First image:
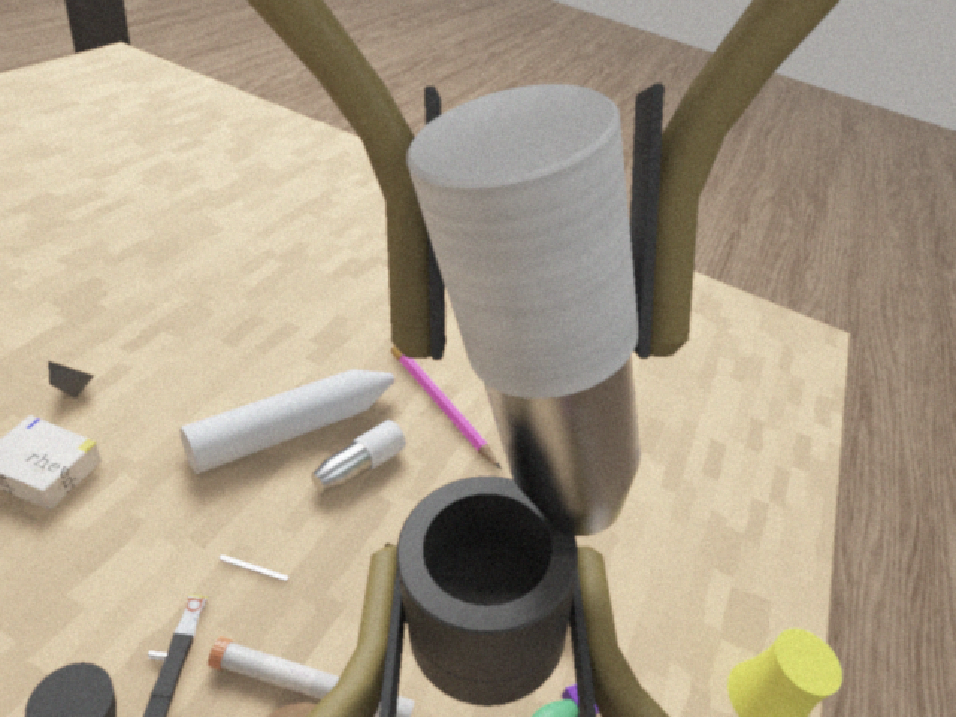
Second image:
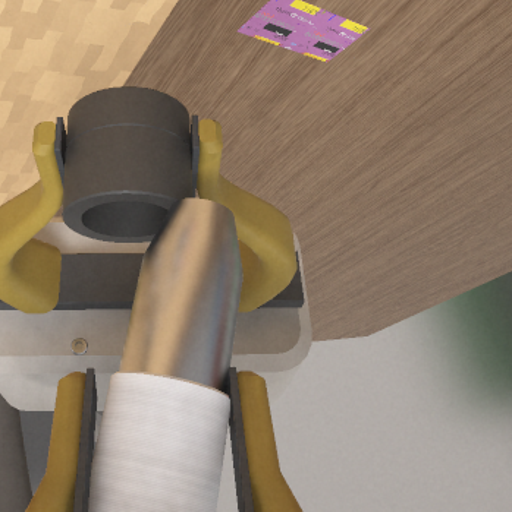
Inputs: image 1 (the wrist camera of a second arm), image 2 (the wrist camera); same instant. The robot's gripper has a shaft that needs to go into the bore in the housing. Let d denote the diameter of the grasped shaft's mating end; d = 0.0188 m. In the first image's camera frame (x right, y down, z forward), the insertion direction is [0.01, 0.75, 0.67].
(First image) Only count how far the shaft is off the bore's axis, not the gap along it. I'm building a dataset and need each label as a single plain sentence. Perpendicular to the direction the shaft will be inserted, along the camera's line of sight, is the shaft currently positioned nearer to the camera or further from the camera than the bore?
It is positioned further from the camera.
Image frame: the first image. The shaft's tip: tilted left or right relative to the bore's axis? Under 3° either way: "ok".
right
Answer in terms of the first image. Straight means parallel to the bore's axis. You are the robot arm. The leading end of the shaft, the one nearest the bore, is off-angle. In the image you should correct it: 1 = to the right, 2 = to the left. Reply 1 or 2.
2
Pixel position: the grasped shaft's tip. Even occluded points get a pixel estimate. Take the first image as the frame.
[582, 501]
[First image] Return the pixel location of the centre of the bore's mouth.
[487, 545]
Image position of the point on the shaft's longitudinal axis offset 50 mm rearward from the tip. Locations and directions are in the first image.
[527, 219]
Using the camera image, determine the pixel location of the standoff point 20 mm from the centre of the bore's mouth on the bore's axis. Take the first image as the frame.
[486, 457]
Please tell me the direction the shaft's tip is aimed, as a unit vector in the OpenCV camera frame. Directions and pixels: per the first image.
[0.22, 0.73, 0.65]
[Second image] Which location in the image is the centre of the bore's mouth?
[127, 220]
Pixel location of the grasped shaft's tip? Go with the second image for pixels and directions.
[202, 212]
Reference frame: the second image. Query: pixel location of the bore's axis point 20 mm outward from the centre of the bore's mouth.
[127, 317]
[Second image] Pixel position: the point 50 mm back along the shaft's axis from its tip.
[151, 494]
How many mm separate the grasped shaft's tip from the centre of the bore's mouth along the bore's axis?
1.4 mm
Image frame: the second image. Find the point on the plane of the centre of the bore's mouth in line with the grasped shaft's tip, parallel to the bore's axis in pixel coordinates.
[202, 205]
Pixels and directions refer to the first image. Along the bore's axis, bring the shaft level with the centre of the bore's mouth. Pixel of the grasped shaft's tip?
[582, 507]
